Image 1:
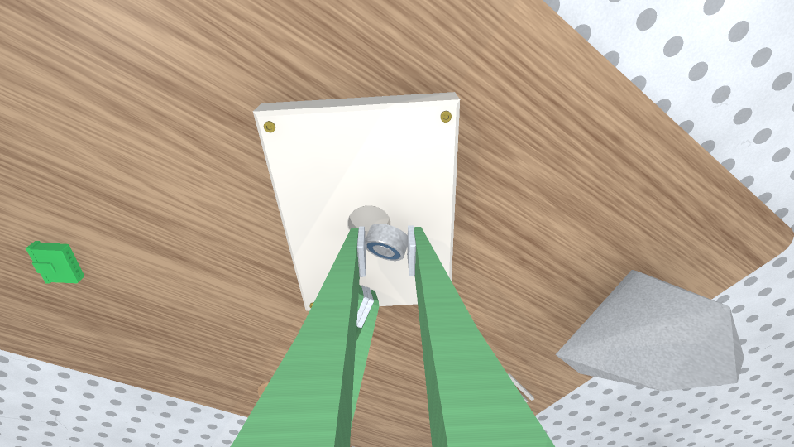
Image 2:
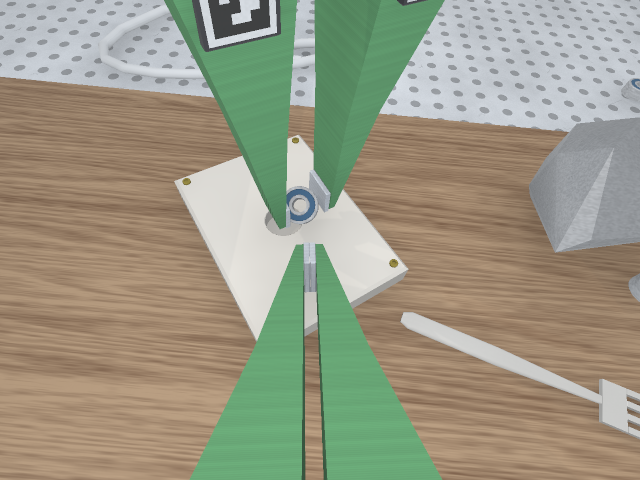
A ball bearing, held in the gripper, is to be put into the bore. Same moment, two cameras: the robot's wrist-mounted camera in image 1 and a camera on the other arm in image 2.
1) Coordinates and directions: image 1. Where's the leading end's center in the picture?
(389, 234)
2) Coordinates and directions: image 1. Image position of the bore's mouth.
(369, 224)
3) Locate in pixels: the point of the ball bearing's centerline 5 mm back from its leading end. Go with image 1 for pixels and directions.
(385, 244)
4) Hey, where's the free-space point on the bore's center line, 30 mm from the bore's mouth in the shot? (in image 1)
(367, 267)
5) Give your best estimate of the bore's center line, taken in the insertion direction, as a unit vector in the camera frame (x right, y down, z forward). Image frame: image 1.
[-0.04, -0.55, 0.84]
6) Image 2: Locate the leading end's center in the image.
(300, 206)
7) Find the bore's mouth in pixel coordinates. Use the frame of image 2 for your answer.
(283, 219)
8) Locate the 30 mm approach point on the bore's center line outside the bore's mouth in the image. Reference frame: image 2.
(281, 180)
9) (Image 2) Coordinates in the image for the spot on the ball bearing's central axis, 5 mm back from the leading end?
(299, 205)
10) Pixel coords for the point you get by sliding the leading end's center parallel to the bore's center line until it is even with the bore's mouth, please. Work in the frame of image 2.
(300, 214)
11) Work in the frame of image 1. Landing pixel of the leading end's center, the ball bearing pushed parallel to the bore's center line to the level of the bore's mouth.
(389, 225)
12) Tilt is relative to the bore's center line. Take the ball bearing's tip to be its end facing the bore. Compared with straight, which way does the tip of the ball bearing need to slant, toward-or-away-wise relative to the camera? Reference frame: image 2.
Toward the camera
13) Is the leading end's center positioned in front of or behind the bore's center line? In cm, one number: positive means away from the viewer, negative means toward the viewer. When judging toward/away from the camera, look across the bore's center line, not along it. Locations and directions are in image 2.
0.30
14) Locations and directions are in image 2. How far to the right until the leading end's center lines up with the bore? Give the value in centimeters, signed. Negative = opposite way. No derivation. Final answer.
-0.85
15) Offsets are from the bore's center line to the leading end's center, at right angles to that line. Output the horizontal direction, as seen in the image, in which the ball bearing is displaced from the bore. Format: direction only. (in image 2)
right
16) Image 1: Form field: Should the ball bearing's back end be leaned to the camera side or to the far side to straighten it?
The back end should be leaned 29° to the camera side.
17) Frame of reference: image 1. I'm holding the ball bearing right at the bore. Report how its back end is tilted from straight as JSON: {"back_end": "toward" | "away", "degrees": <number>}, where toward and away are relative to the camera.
{"back_end": "away", "degrees": 29}
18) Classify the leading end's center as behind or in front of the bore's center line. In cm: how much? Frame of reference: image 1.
behind, 0.07 cm
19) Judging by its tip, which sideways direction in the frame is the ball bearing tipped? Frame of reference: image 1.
Right
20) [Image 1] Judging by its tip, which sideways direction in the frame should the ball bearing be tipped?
Left
